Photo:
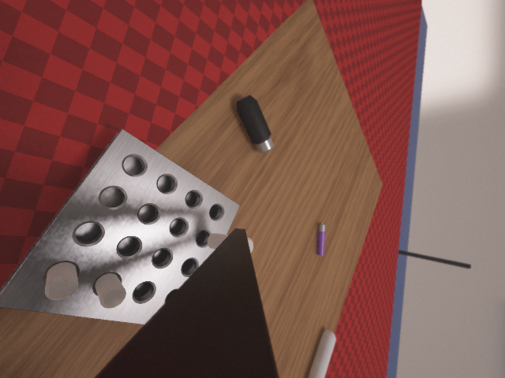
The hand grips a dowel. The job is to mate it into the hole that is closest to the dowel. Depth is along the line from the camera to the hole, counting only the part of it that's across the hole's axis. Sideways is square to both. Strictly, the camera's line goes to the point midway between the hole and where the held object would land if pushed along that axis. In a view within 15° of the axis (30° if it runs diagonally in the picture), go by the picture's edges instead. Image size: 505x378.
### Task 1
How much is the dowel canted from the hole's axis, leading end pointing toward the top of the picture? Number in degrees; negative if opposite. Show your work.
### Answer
Leading end at (212, 240)
10 mm back along its center line: (221, 242)
If it were straight, that would be at (220, 243)
The difference has a component of 1.8 px toward the top of the picture
At about 1.53 px/mm, that's 1.8 / 1.53 = 1.2 mm
Its back end leans asin(1.2 / 10) = 7° that way, so its leading end points toward the bottom of the picture
So: -7
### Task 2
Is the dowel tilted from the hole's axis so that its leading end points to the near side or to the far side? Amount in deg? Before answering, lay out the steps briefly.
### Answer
Leading end at (212, 240)
10 mm back along its center line: (221, 242)
If it were straight, that would be at (220, 243)
The difference has a component of 1.4 px to the far side
At about 1.19 px/mm, that's 1.4 / 1.19 = 1.2 mm
Its back end leans asin(1.2 / 10) = 7° that way, so its leading end points to the near side
So: 7° to the near side
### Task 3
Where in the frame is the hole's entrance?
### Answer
(204, 238)
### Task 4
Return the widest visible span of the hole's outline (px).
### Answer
16
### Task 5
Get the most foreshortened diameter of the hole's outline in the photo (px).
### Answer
13
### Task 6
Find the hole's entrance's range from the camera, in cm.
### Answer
17.1 cm
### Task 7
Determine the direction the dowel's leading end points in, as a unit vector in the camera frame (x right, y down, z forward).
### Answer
[-0.78, 0.03, 0.62]
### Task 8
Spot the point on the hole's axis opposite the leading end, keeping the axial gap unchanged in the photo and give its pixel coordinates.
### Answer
(212, 241)
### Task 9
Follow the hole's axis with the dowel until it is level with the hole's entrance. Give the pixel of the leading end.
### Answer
(204, 237)
